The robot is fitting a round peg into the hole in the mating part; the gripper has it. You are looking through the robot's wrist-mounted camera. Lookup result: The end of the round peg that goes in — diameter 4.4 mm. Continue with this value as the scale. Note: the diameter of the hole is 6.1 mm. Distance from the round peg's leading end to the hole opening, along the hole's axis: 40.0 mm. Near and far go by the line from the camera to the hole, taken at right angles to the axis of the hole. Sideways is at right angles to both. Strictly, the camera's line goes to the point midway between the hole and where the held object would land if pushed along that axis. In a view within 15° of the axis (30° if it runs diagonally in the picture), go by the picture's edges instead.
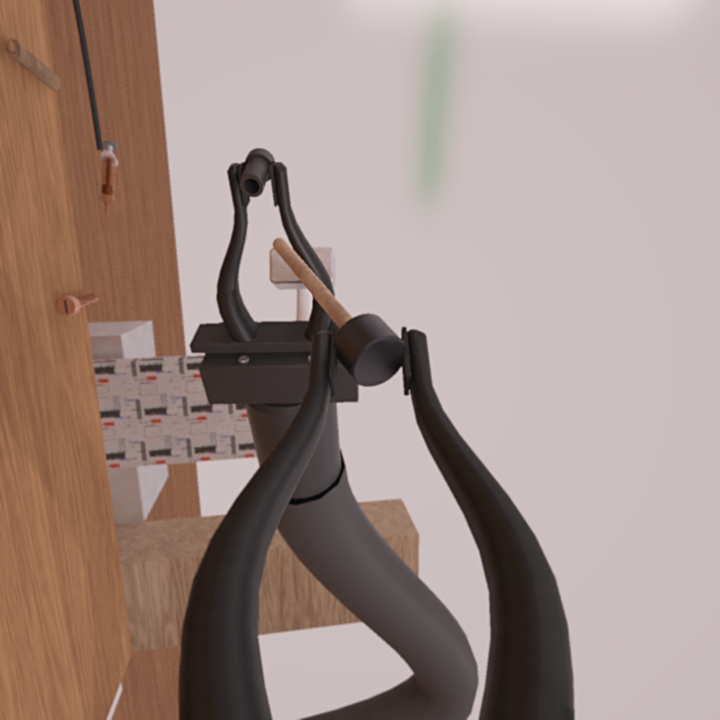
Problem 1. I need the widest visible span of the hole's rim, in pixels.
17 px

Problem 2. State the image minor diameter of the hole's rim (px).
14 px

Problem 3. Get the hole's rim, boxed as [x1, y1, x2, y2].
[243, 178, 259, 193]

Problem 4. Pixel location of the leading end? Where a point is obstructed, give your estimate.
(278, 243)

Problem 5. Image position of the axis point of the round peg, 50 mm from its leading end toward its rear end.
(346, 323)

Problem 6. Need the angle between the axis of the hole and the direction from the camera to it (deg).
26°

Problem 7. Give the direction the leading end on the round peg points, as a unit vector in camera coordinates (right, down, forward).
[-0.47, -0.58, 0.67]

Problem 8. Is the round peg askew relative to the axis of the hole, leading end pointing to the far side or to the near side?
Far side

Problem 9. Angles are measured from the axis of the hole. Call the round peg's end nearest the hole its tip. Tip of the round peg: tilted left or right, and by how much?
Left by 25°

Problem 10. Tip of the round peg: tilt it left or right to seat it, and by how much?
Right by 25°

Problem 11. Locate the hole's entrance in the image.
(251, 186)

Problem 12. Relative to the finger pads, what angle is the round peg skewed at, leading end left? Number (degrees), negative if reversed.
+28

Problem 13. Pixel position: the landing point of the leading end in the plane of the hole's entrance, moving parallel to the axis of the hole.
(291, 191)

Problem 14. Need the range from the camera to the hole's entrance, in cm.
20.3 cm

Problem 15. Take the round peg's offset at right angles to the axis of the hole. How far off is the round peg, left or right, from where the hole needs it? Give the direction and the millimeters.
15 mm right

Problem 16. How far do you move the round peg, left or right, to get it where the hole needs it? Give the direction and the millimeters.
15 mm left
